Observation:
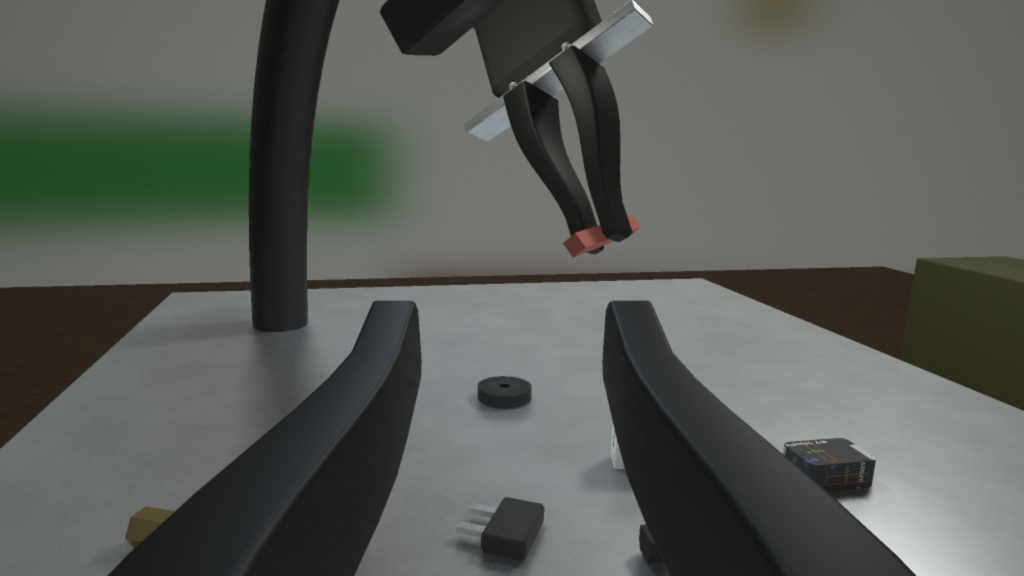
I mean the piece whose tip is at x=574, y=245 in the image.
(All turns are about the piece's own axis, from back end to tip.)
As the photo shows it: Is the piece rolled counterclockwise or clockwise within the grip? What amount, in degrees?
Counterclockwise, 10°
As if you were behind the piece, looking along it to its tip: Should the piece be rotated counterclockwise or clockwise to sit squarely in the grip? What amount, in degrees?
Counterclockwise, 10°
